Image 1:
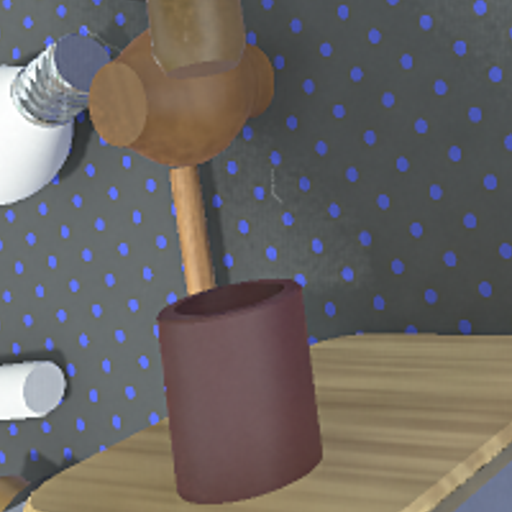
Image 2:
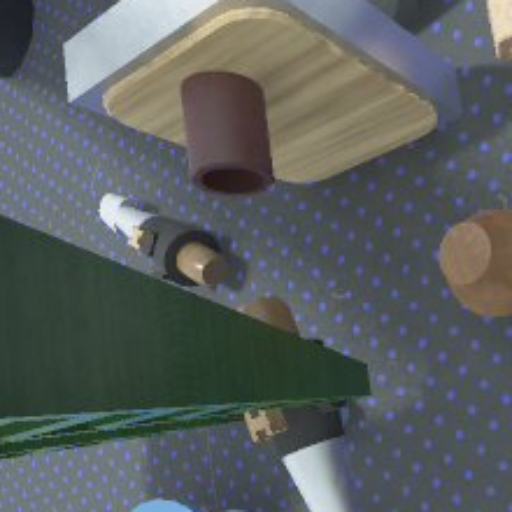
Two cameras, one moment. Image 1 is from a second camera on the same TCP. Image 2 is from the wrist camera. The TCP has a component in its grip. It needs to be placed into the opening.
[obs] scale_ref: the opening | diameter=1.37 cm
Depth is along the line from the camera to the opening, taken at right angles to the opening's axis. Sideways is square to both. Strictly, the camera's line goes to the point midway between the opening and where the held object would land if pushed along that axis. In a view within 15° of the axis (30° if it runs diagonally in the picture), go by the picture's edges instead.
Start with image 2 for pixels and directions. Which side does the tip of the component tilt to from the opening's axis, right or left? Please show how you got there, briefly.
Tip at (259, 303)
30 mm back along its center line: (305, 426)
If it were straight, that would be at (275, 433)
The difference has a component of 30.8 px right
At about 4.67 px/mm, that's 30.8 / 4.67 = 6.6 mm
Its tail end leans asin(6.6 / 30) = 13° that way, so its tip points left
Answer: Left
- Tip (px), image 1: (202, 69)
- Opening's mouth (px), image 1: (230, 297)
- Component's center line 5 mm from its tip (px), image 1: (198, 33)
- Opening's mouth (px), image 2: (233, 181)
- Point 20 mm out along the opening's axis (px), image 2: (243, 264)
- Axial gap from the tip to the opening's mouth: 29.4 mm
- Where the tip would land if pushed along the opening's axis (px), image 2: (245, 181)
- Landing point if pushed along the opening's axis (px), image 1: (230, 293)
